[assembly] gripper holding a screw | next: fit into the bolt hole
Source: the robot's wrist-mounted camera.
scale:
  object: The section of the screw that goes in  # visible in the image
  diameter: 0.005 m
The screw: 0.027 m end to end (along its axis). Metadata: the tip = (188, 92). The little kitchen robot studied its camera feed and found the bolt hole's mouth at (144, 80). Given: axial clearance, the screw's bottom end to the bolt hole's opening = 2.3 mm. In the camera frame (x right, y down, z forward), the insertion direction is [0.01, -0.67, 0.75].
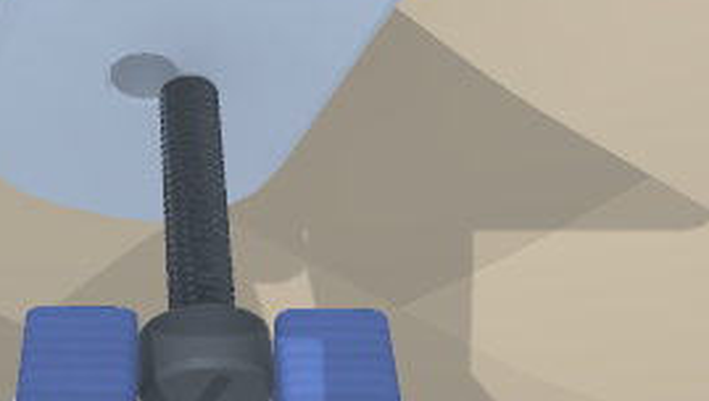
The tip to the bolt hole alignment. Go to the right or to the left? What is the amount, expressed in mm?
3.7 mm left

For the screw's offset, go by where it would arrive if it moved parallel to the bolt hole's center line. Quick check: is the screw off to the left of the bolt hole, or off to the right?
It's off to the right.

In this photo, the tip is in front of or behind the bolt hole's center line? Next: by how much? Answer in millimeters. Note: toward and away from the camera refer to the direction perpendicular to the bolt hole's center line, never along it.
1.2 mm in front

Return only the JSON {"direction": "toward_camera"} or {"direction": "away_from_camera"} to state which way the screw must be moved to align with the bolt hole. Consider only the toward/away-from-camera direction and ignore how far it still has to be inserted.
{"direction": "away_from_camera"}

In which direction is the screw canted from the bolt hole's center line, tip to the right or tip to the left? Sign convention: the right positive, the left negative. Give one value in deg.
-2

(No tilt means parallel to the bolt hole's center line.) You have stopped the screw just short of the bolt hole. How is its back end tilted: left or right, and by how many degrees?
Right, 2°

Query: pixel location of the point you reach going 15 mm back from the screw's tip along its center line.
(198, 248)

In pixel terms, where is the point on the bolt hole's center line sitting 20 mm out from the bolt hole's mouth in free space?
(139, 286)

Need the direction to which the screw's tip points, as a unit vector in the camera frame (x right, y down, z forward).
[-0.03, -0.68, 0.73]

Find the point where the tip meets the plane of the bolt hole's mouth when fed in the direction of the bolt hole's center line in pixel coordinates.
(188, 71)

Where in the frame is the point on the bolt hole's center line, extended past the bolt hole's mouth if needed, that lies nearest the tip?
(144, 101)
